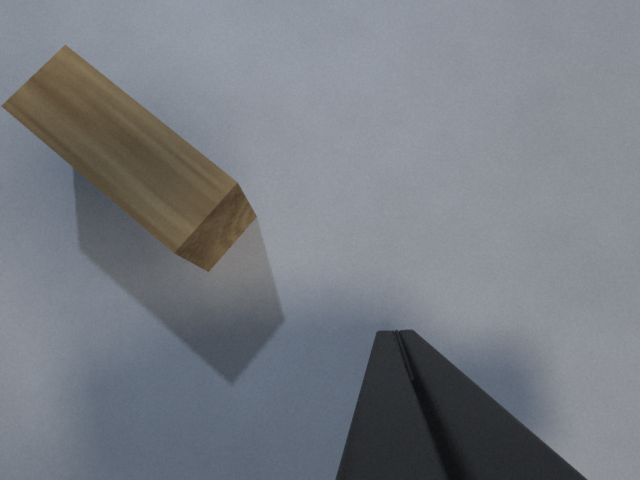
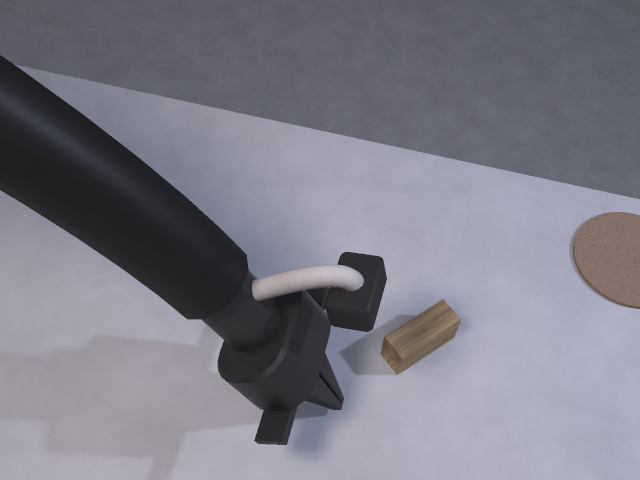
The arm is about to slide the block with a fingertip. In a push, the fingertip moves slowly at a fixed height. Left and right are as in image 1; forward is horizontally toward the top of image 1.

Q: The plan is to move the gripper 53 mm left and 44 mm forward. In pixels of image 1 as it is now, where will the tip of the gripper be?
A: [209, 187]

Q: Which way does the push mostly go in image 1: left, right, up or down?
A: left

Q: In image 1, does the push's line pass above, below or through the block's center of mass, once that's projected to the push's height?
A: Above it

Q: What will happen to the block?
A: It slides, and turns counterclockwise by about 10° (seen from above).

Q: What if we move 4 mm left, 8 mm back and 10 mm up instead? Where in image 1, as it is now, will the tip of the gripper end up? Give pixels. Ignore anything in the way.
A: [384, 375]
